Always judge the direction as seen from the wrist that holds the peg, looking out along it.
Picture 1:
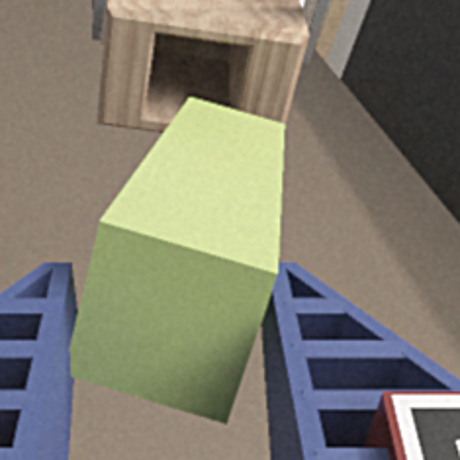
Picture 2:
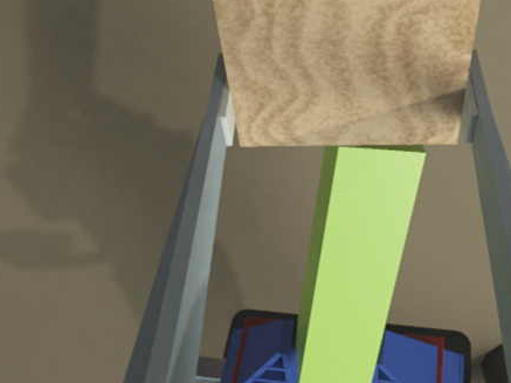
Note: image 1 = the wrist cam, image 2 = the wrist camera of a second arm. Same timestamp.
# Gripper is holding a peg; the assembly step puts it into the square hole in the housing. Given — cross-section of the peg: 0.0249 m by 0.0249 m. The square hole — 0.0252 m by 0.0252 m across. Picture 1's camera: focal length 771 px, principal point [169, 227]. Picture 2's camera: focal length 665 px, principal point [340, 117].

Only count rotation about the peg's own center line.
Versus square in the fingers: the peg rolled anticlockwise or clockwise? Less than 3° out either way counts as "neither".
clockwise
